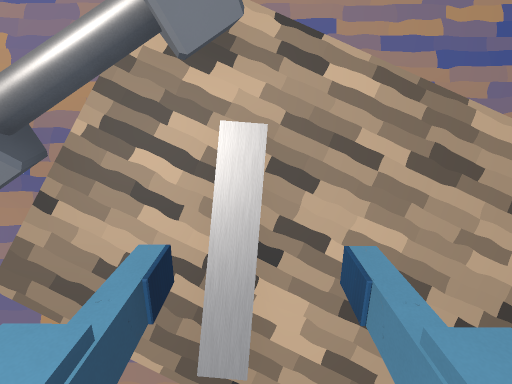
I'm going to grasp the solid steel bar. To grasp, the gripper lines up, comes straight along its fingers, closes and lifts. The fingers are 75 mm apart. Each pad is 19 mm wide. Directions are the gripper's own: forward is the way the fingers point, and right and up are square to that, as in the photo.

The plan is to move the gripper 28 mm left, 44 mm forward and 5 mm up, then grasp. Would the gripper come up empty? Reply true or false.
false

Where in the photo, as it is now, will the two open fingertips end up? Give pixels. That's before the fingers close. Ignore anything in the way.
(148, 215) and (273, 216)

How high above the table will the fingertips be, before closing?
6 mm

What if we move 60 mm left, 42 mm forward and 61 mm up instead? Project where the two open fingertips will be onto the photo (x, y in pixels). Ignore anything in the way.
(74, 118) and (215, 119)

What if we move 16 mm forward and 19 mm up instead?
(179, 211) and (335, 211)
